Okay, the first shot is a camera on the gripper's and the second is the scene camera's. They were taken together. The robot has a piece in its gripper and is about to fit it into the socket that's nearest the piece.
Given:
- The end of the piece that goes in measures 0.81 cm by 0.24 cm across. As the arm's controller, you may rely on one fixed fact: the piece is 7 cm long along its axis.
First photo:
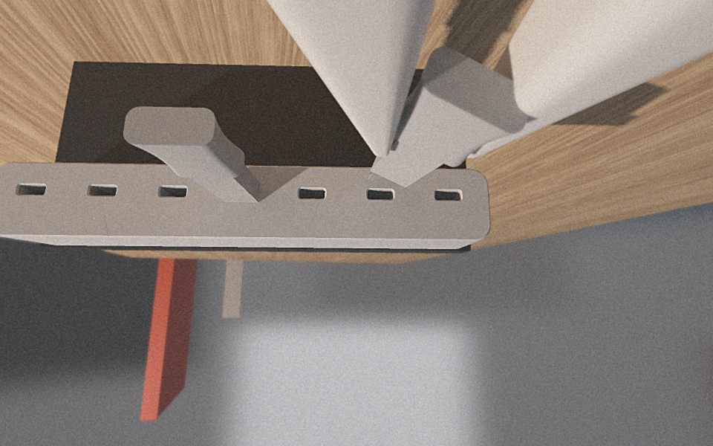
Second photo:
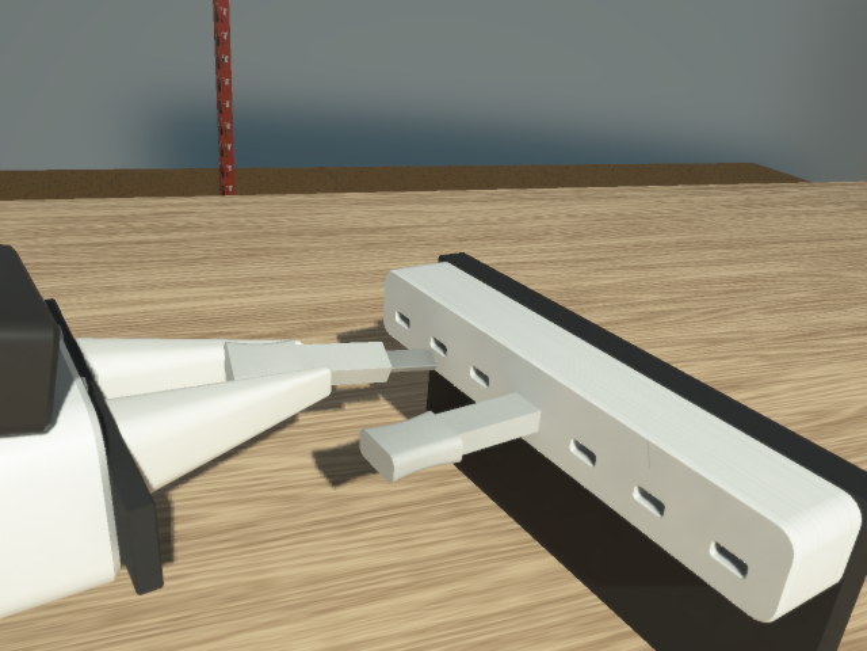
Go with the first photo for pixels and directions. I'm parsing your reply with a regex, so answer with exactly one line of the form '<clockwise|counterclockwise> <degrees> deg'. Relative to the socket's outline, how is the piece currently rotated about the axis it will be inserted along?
clockwise 22 deg
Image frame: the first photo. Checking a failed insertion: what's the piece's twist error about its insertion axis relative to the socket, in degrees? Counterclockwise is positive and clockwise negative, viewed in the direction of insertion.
-22°
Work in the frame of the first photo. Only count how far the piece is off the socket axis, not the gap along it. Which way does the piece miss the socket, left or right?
left
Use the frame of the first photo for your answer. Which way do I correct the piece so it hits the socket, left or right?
right
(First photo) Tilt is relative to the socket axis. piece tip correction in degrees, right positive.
10
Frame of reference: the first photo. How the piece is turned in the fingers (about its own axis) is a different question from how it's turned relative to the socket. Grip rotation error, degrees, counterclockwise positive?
-23°
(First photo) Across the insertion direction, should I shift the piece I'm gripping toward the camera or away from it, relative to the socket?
I should shift it toward the camera.
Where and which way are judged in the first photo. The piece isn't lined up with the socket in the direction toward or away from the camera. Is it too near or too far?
Too far
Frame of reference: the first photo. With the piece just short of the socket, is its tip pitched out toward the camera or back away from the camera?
Back away from the camera
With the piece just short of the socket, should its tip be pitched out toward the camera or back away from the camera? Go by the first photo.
Out toward the camera
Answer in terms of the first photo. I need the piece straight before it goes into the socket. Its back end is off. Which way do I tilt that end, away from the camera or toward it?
Away from the camera.
